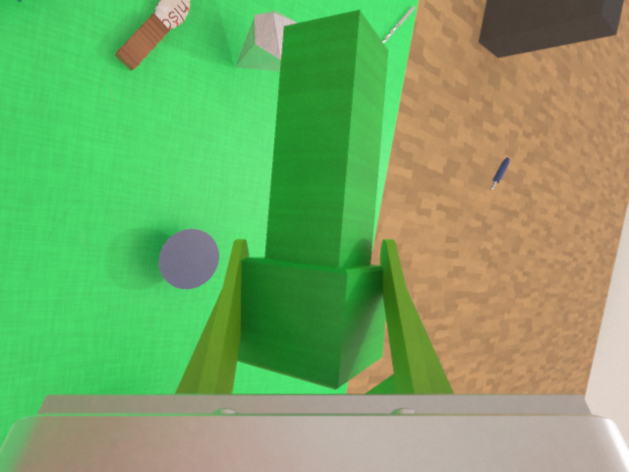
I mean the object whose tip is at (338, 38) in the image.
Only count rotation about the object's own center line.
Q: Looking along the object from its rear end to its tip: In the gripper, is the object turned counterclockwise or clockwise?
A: counterclockwise

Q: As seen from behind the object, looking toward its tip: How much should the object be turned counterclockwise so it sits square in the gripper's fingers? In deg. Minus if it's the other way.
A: -29

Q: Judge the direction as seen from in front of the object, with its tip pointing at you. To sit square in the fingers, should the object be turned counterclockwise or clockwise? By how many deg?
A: counterclockwise, 29°
